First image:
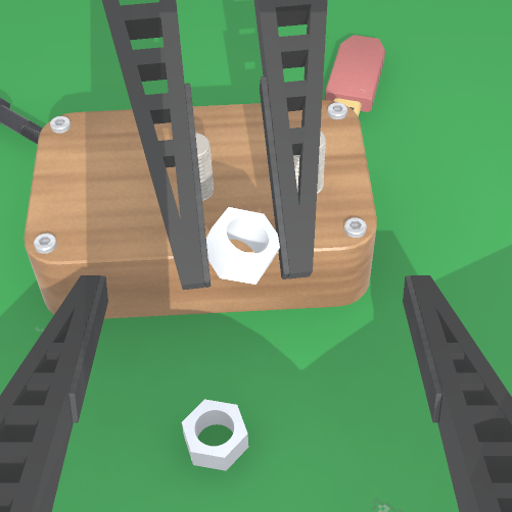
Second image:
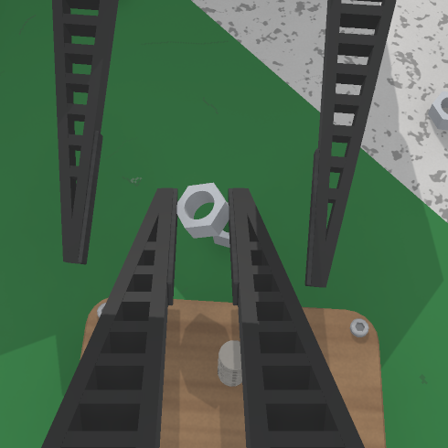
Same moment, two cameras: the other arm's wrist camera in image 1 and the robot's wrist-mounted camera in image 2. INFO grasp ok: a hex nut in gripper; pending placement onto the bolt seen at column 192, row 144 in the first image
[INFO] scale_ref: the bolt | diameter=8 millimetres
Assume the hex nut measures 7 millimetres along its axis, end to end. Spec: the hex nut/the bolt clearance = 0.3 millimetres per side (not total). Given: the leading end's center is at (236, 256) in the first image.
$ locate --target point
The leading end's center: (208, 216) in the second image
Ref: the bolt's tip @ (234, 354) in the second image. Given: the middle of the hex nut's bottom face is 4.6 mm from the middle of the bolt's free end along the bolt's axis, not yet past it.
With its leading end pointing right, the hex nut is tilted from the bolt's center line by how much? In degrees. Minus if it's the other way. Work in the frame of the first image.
-21
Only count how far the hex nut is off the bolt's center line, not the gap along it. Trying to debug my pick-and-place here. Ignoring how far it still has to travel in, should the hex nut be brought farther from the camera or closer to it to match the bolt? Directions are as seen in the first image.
Farther
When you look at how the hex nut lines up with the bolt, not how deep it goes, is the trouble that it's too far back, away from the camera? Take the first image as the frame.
No
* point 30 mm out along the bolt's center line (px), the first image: (181, 39)
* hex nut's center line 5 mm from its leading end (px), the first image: (244, 241)
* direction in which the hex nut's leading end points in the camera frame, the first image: [-0.34, 0.61, 0.71]
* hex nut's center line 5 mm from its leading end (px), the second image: (201, 208)
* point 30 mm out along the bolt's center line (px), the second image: (239, 314)
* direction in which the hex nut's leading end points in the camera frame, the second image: [0.36, 0.52, 0.78]
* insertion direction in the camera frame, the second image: [0.00, 0.54, 0.84]
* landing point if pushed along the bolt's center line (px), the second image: (208, 223)
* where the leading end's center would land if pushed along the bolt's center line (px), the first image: (237, 270)
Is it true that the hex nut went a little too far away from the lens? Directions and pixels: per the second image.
Yes
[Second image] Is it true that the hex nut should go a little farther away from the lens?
No
